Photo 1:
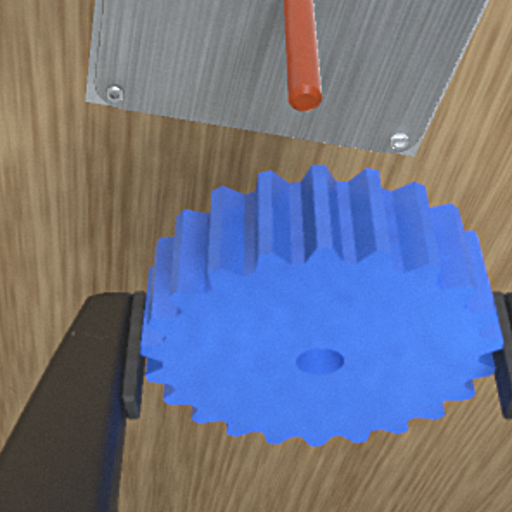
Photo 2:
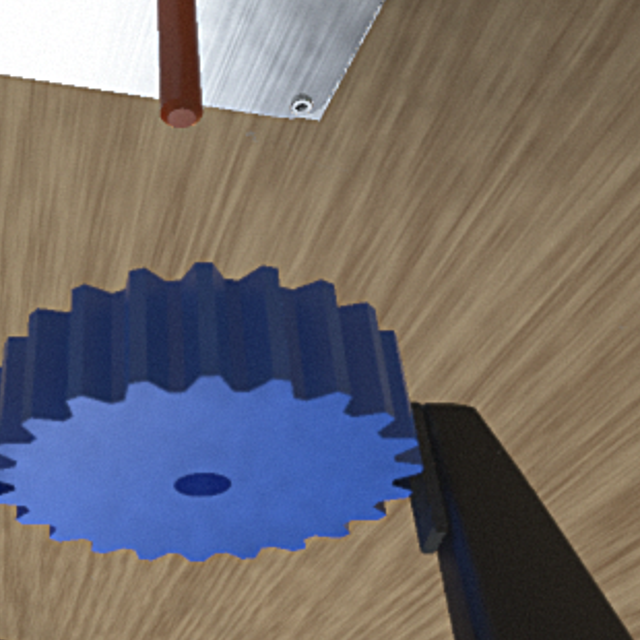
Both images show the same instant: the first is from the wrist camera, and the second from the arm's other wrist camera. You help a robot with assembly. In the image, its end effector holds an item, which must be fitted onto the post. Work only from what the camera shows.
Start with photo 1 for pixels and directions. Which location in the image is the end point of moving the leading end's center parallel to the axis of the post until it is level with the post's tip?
(302,99)
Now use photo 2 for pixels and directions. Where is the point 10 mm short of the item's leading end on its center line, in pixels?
(201,455)
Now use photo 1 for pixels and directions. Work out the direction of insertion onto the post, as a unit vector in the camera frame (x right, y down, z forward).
[0.00, -0.69, 0.72]
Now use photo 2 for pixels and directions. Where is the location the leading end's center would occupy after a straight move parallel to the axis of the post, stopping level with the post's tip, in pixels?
(185,121)
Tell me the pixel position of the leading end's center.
(197,381)
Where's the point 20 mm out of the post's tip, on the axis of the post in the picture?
(186,224)
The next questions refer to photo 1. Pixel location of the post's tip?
(305,102)
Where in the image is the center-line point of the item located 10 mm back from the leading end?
(318,338)
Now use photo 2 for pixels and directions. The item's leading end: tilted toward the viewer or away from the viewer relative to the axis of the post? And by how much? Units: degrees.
1.7° away
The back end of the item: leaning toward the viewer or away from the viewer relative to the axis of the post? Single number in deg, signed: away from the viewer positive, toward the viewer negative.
-1.7
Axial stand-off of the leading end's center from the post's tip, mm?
44 mm
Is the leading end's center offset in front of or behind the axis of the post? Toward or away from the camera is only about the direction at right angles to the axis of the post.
behind
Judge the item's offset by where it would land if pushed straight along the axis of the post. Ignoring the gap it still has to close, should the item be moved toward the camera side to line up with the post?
Yes
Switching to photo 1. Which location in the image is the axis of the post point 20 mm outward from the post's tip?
(310,175)
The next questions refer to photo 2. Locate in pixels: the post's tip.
(181,118)
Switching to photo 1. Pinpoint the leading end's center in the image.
(315,282)
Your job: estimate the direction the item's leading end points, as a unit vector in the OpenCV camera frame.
[0.00, -0.72, 0.70]
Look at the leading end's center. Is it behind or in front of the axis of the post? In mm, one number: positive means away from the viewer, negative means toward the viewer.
-1
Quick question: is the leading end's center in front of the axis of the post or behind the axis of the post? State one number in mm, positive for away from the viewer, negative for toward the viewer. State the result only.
-1
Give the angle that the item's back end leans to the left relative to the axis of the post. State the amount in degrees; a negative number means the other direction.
+0.1
